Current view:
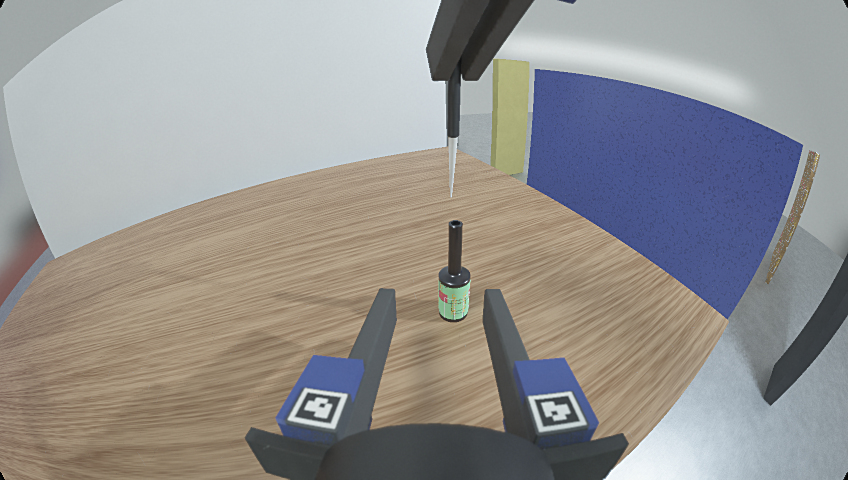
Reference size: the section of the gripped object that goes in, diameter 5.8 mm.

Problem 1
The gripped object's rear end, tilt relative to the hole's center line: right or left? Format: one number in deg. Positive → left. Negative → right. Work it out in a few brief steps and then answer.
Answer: Tip at (450,197)
50 mm back along its center line: (453,121)
If it were straight, that would be at (450,120)
The difference has a component of 3.1 px right
At about 1.7 px/mm, that's 3.1 / 1.7 = 1.8 mm
Its rear end leans asin(1.8 / 50) = 2° that way, so its tip points left
Answer: -2
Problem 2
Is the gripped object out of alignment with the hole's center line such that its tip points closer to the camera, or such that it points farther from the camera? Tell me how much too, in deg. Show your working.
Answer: If it were straight, the gripped object would be seen about 66° from end-on
It's seen about 65° from end-on
Its rear end leans 66 - 65 = 1° closer to the camera, so its tip points farther from the camera
Answer: farther, 1°
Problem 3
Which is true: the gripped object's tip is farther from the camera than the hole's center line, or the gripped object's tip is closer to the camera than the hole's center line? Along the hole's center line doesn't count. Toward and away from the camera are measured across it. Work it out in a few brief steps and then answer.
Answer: Tip at (450,197), hole at (455,223)
Gap along the axis ≈ 18.0 mm
Pushed straight in, it lands at (450,221)
Its miss has a component of 1.9 px farther from the camera
Scale that way ≈ 0.72 px/mm
Offset = 1.9 / 0.72 = 2.6 mm
Answer: farther
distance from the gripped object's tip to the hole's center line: 4.2 mm
